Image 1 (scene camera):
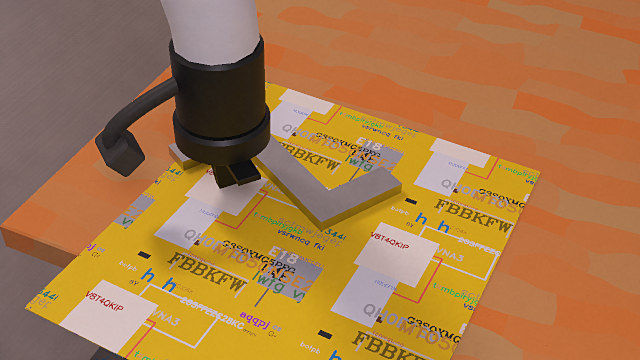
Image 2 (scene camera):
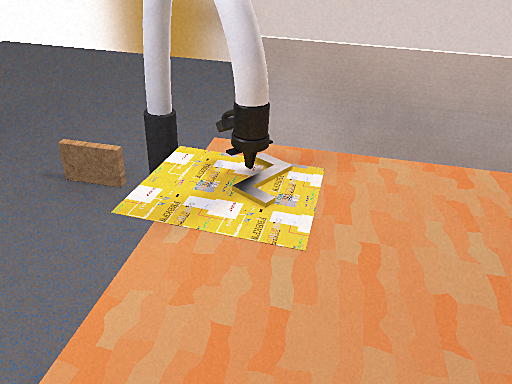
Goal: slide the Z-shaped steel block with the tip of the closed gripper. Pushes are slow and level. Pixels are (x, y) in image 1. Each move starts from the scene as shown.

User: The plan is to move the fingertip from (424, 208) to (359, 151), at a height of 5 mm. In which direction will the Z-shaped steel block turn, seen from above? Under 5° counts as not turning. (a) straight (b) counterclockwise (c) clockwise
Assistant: b

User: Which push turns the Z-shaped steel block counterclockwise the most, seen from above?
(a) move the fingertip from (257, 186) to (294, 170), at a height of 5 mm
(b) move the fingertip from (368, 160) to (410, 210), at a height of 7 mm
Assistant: (a)

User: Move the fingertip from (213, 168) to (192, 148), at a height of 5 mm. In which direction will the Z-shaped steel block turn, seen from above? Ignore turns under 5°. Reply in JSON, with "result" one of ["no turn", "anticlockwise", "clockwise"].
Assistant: {"result": "clockwise"}

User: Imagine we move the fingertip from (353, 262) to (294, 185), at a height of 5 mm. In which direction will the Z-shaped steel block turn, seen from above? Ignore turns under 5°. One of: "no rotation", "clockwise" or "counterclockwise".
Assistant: no rotation

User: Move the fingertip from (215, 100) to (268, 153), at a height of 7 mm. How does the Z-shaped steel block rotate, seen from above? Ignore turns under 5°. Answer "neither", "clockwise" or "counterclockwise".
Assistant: neither

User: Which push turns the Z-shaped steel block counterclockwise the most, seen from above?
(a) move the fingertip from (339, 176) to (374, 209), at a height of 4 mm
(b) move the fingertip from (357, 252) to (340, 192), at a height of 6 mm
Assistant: (b)
